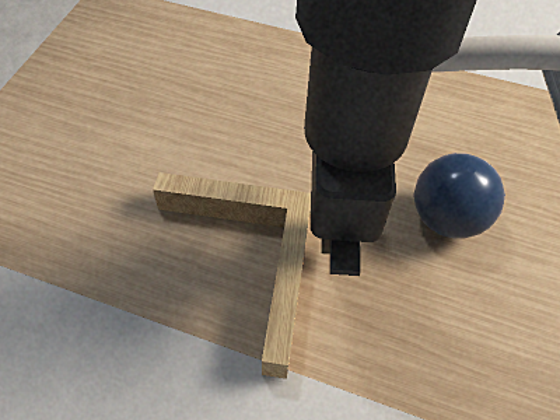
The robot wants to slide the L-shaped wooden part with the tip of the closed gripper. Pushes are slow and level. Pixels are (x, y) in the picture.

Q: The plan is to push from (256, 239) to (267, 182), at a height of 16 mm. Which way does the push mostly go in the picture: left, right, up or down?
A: up

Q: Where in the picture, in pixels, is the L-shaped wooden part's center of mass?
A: (258, 242)

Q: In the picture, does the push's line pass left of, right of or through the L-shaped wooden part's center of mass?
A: Through it

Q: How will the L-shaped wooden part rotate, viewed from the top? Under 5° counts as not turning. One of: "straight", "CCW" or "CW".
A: straight
